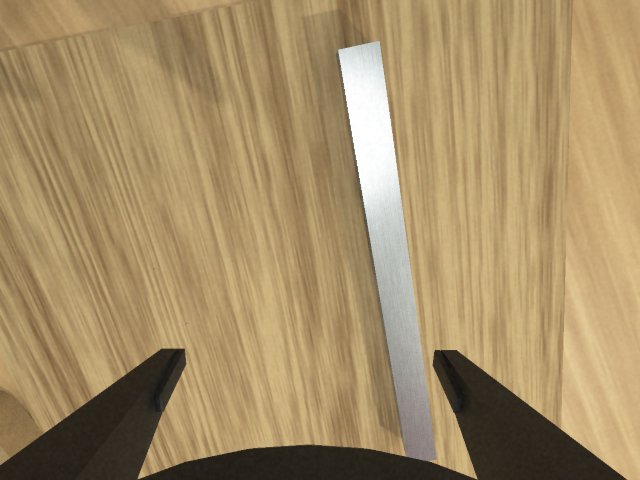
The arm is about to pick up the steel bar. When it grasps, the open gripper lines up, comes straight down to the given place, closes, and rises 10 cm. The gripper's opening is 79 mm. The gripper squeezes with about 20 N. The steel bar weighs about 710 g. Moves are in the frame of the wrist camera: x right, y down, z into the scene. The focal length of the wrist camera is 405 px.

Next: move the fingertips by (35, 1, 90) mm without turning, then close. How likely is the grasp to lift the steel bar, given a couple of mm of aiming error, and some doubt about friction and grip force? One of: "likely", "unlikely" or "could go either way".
could go either way
